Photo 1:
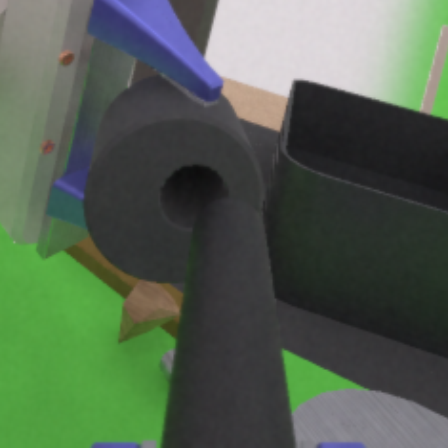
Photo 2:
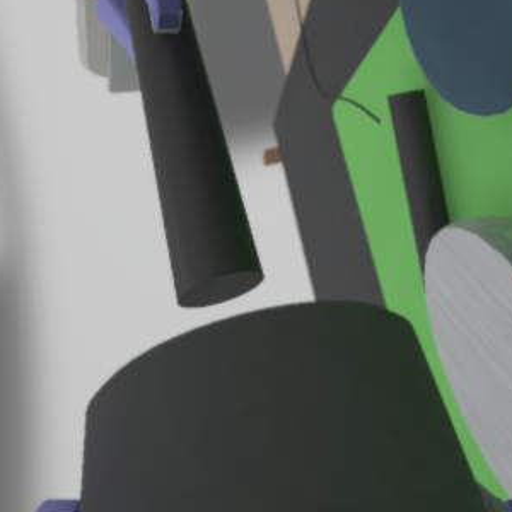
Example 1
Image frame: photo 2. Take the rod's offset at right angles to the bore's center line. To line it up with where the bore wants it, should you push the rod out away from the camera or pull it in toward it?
Pull in
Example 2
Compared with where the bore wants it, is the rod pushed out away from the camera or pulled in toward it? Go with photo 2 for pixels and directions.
Pushed out
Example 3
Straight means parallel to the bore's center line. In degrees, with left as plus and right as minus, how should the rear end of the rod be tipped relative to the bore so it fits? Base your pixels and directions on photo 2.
-5.1°
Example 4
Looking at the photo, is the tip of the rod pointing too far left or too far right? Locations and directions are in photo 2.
It's pointing too far right.
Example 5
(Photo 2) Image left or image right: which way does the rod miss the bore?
Image left
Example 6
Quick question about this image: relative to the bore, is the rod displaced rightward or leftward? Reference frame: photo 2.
It's displaced leftward.
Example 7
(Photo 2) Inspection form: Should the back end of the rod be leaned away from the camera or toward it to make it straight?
The back end should be leaned 10.0° away from the camera.
